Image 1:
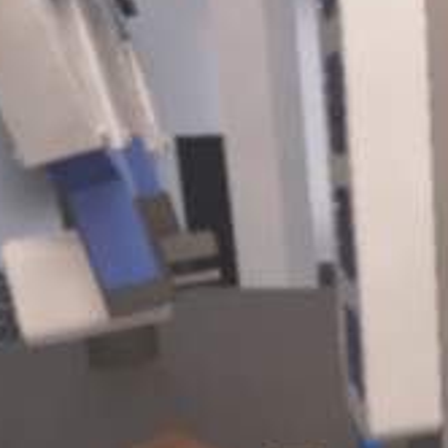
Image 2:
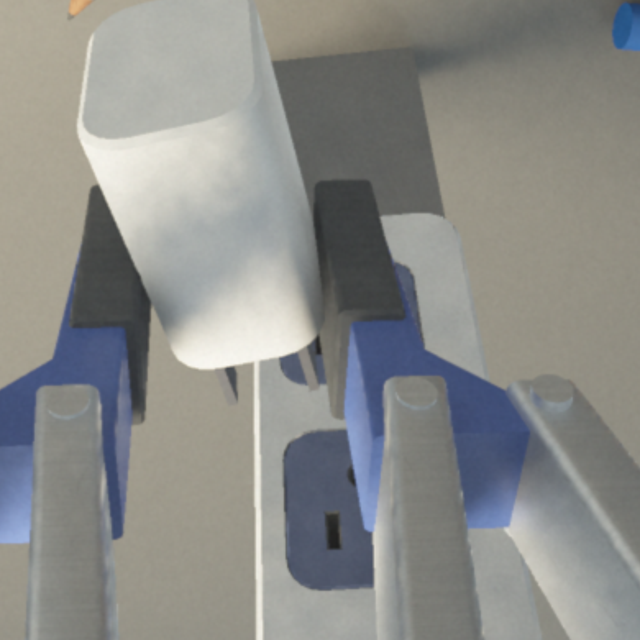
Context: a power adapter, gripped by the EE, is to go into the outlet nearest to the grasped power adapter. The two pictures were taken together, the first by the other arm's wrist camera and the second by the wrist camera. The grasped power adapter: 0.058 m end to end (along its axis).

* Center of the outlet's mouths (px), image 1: [344, 233]
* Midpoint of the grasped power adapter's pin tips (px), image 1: [216, 257]
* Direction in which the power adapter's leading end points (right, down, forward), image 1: [0.94, -0.20, 0.28]
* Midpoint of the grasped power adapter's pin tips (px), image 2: [271, 357]
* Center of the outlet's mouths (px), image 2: [365, 502]
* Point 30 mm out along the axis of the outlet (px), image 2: [357, 413]
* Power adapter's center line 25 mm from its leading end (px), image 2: [233, 246]
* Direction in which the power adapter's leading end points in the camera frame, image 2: [0.23, 0.72, 0.65]
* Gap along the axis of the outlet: 45 mm
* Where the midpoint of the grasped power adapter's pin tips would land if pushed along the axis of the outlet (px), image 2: [296, 497]
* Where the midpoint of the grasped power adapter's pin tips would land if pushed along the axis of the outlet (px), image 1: [352, 243]
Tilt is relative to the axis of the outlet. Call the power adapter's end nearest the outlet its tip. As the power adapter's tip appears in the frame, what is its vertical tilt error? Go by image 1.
Tip tilted up
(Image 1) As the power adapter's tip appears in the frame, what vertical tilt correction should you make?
Tip tilted down
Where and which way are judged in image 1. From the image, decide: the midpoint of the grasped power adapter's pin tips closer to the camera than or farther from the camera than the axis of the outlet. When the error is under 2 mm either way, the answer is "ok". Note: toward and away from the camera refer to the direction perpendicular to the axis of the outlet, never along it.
Closer
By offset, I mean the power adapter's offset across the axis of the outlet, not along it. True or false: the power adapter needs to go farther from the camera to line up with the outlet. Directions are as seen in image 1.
True
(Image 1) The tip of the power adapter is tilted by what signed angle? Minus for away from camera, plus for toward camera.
-6°
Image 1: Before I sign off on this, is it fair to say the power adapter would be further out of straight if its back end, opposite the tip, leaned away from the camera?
No
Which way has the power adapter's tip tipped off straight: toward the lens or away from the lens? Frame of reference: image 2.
Toward the lens, by 4°.
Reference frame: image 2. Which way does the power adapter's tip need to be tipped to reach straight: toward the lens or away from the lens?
Away from the lens, by 4°.
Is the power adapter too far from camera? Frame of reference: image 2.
Yes
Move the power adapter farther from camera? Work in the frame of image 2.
No
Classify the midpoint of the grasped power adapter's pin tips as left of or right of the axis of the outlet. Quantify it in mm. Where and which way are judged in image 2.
13 mm left
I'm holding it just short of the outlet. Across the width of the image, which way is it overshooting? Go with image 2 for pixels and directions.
To the left.
